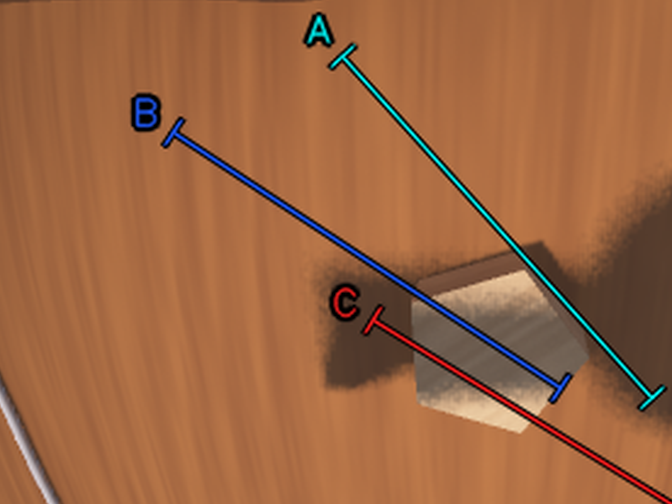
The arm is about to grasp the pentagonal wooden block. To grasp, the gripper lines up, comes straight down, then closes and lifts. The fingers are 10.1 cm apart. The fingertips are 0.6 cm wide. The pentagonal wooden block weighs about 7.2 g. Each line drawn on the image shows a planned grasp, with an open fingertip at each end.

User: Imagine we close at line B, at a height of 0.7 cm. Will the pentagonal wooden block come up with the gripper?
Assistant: Yes
